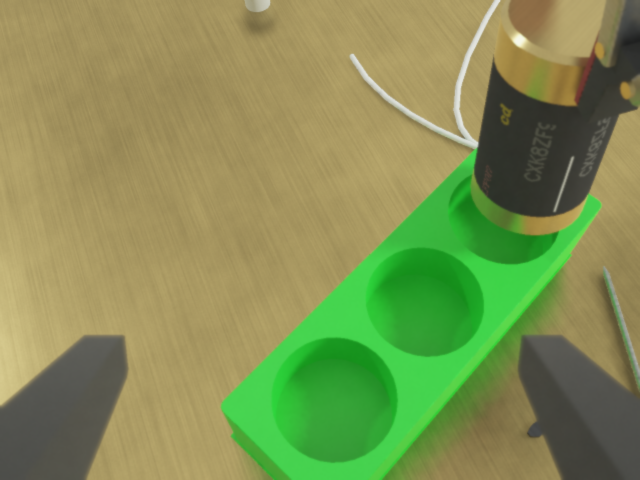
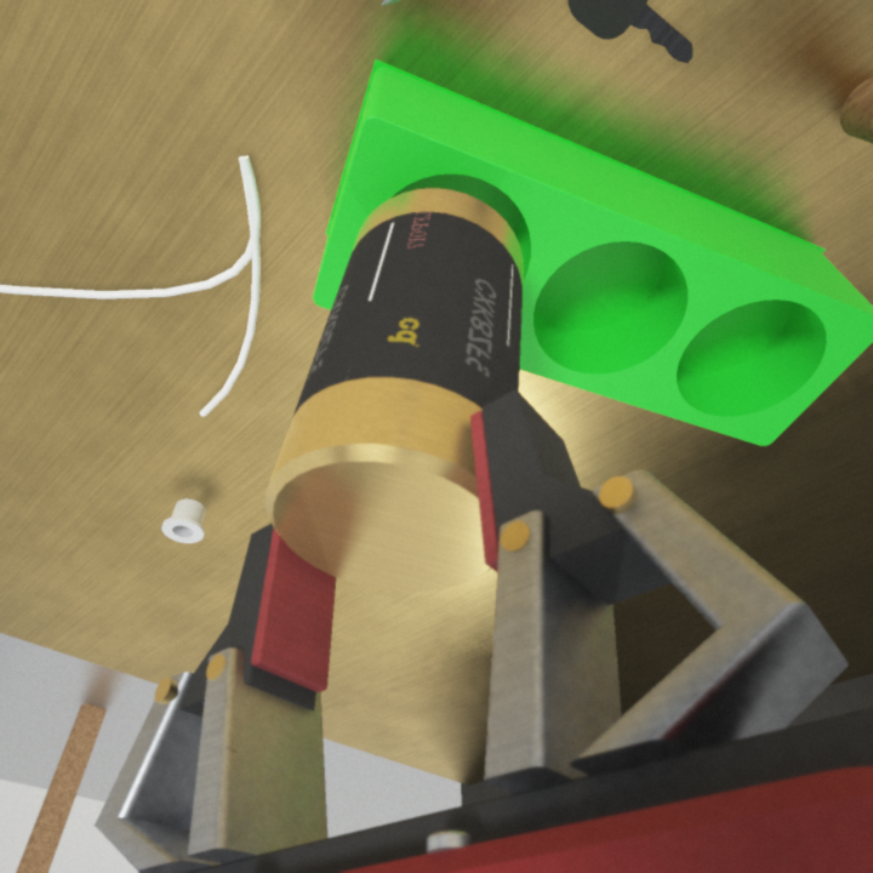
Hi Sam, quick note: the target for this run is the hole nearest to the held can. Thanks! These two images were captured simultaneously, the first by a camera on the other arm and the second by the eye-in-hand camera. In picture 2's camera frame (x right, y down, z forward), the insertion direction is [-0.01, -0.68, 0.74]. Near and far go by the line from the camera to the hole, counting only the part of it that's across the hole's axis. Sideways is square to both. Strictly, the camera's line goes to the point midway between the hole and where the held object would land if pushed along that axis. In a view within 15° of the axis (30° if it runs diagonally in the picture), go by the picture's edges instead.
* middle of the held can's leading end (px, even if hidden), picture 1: [526, 193]
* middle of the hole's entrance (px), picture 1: [503, 214]
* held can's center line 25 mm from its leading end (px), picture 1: [537, 153]
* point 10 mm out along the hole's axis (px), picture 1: [508, 203]
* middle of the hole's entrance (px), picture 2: [449, 256]
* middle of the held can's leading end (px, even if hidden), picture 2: [438, 265]
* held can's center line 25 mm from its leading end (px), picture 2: [427, 320]
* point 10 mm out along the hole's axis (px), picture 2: [450, 272]
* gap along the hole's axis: 15.6 mm
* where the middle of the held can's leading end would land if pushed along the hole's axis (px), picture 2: [437, 240]
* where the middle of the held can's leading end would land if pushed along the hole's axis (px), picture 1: [517, 212]
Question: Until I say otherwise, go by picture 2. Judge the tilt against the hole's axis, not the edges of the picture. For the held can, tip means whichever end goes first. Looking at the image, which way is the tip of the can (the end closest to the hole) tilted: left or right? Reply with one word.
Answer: right
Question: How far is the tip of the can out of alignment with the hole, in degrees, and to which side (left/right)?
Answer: 7 degrees, right
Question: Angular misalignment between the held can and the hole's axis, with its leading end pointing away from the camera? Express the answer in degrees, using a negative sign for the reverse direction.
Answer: -5
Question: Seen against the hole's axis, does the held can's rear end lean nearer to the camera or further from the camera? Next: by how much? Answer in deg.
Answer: 5 degrees further
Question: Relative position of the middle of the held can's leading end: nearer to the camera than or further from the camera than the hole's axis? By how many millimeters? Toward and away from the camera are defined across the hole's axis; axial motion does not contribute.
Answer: 5.4 mm nearer
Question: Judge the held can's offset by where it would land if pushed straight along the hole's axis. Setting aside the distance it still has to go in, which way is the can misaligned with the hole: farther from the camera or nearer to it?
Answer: Nearer
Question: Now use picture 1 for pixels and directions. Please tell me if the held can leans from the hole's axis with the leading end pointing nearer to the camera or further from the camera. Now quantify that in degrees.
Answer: 6 degrees nearer
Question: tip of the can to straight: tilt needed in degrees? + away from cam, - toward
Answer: +6°
